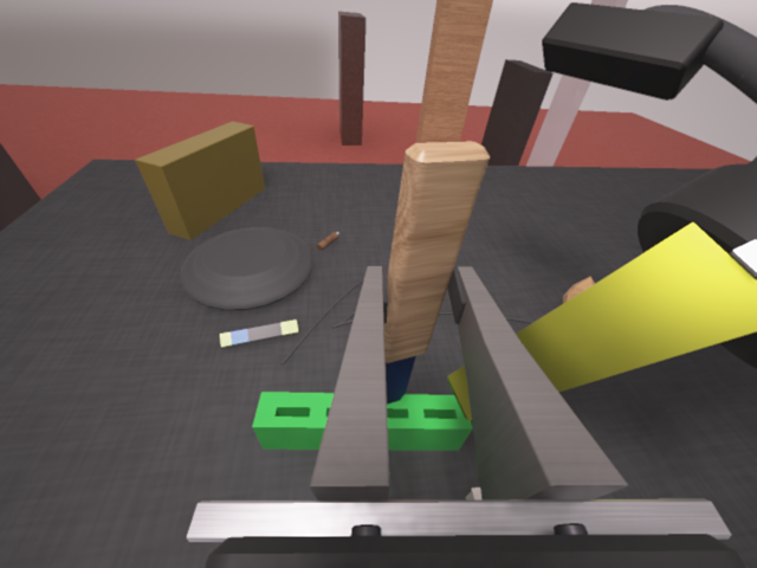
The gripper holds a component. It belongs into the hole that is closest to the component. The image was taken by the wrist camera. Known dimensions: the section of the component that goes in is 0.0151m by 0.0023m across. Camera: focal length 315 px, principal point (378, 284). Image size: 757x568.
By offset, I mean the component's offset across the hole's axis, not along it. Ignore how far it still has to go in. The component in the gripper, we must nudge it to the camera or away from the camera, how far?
To the camera, 4.4 mm.
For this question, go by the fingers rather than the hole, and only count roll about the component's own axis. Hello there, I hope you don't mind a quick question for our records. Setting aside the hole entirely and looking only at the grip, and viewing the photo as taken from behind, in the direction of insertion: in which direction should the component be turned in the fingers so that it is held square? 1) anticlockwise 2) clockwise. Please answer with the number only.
2
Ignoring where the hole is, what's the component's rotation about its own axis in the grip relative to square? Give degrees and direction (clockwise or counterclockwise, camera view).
19.3° counterclockwise
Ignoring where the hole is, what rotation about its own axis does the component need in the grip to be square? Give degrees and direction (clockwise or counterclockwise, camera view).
19.3° clockwise
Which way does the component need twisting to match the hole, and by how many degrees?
Clockwise, 18.5°
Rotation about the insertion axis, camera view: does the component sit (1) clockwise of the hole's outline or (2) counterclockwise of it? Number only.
2
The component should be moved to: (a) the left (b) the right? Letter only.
b
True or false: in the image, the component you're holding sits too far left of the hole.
True
